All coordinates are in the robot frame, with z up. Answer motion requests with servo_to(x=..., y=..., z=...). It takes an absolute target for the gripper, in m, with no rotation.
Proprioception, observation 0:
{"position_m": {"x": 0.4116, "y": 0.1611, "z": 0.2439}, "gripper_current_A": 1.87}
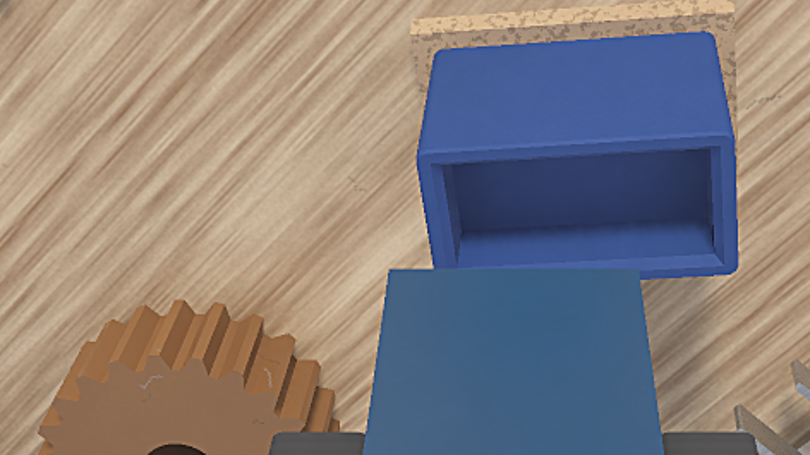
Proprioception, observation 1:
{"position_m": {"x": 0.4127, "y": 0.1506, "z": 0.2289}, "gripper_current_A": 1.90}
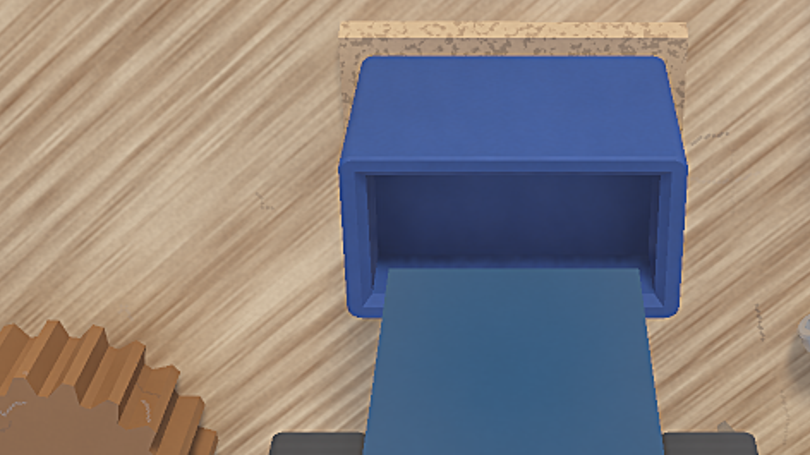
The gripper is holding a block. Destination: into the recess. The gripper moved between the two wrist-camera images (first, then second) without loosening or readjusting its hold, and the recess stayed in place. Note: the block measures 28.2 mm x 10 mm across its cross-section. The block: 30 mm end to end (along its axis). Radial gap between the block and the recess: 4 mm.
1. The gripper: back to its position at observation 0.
servo_to(x=0.4116, y=0.1611, z=0.2439)

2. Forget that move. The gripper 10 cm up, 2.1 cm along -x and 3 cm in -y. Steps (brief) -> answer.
Now at {"x": 0.4127, "y": 0.1506, "z": 0.2289}
Move by {"x": -0.0210, "y": -0.0300, "z": 0.1000}
x: 0.4127 - 0.0210 = 0.3917
y: 0.1506 - 0.0300 = 0.1206
z: 0.2289 + 0.1000 = 0.3289
Answer: servo_to(x=0.3917, y=0.1206, z=0.3289)
